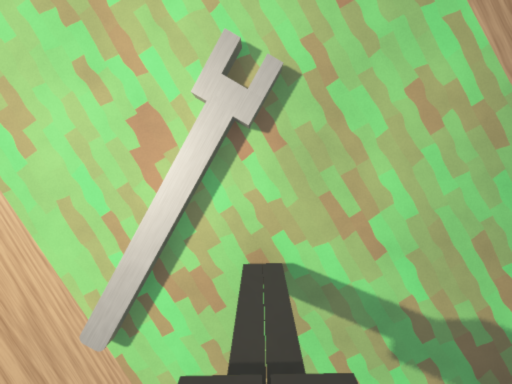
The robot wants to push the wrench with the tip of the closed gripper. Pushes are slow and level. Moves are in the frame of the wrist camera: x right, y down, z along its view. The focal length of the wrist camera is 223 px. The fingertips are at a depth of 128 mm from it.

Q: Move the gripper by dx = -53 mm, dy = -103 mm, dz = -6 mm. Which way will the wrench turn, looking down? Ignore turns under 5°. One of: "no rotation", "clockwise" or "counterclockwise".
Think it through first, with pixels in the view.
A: The push goes from [262, 271] to [166, 85].
In the view, it goes mostly up.
The center of mass is at [178, 190].
The push's line passes right of the center of mass.
Pushing up, right of the center of mass, turns it counterclockwise.
Answer: counterclockwise
